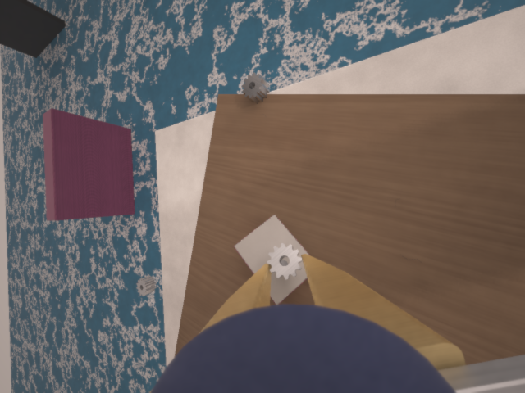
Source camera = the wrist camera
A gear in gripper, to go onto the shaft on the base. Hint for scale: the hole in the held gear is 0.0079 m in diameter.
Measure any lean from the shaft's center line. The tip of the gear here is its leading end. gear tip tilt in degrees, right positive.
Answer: 8

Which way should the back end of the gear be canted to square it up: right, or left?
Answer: It should be canted right.

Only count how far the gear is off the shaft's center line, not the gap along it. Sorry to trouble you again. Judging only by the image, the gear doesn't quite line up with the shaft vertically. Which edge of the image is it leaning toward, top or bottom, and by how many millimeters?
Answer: Top, 1.8 mm

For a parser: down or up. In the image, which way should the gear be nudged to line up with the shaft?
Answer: down

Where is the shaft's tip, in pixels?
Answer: (283, 264)

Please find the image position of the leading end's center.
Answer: (286, 262)

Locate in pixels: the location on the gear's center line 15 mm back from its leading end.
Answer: (284, 260)

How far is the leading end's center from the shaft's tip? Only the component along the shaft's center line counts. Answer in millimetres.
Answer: Unclear from nearly end-on: probably 0 to 9 mm. A look from the side would help.

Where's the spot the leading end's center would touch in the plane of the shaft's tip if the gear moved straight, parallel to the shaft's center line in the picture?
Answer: (285, 262)
